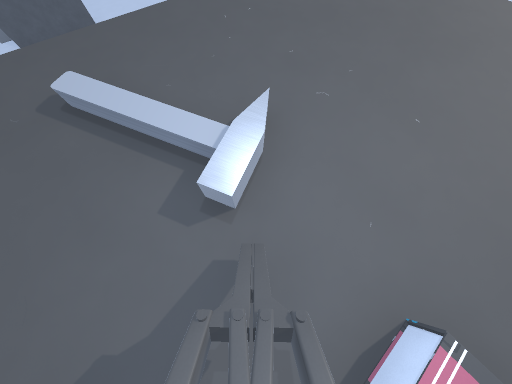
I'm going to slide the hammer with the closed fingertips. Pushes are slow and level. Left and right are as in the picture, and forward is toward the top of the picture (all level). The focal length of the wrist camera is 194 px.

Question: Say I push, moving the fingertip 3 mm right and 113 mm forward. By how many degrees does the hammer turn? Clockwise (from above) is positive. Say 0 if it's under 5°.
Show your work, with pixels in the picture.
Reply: The push goes from (252, 249) to (257, 117).
In the picture, it goes mostly up.
The center of mass is at (230, 148).
The push's line passes right of the center of mass.
Pushing up, right of the center of mass, turns it counterclockwise.
Answer: -9
